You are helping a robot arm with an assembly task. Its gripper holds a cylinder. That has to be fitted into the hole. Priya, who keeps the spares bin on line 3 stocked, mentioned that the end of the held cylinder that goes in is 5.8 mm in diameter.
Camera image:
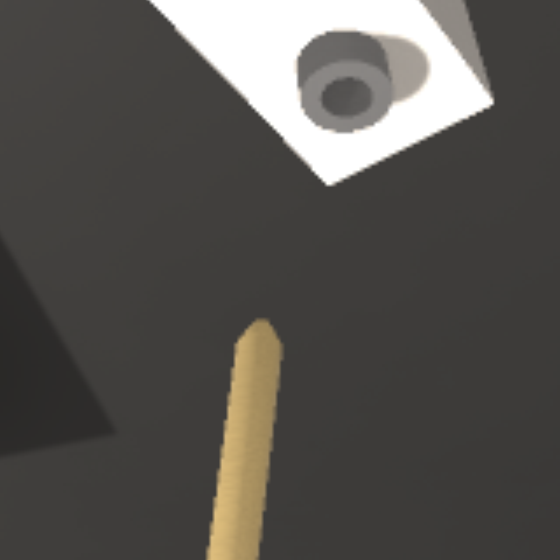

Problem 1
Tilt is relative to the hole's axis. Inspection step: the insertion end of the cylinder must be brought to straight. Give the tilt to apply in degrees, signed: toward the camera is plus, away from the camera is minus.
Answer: -5°
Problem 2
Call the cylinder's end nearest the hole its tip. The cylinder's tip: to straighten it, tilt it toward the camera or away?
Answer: Away, by 5°.
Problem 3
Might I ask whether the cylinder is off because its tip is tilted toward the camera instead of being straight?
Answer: Yes
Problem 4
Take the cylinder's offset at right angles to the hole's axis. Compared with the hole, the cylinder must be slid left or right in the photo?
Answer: Right
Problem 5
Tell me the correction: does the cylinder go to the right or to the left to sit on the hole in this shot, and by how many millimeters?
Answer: To the right, 13.3 millimeters
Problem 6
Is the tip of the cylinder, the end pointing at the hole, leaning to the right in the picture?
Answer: Yes
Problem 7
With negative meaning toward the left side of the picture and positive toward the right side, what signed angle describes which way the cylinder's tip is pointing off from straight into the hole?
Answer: +9°
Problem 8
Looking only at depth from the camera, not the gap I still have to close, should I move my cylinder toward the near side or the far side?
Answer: Toward the near side.
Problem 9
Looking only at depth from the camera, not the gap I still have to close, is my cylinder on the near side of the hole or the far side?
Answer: It's on the far side.
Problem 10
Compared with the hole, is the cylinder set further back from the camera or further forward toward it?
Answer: Further back
